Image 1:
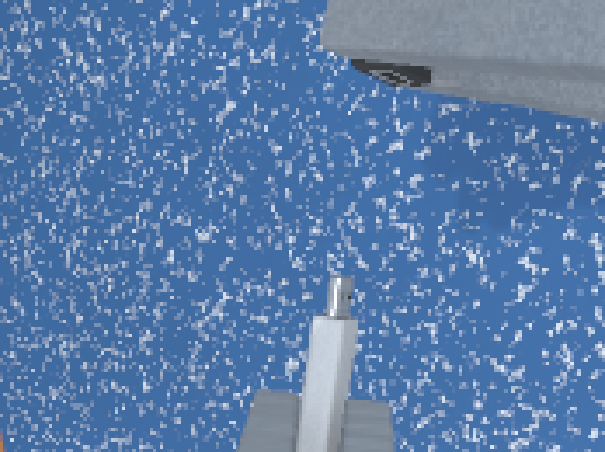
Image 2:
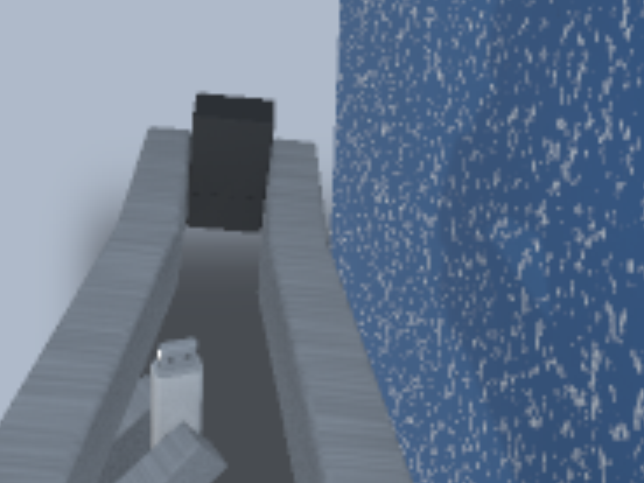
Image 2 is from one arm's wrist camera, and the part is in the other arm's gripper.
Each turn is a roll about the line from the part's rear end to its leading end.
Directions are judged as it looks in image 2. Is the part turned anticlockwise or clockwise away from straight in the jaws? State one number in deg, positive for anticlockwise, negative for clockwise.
-17

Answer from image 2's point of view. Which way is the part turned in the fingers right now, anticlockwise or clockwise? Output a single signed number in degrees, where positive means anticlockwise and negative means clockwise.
-17
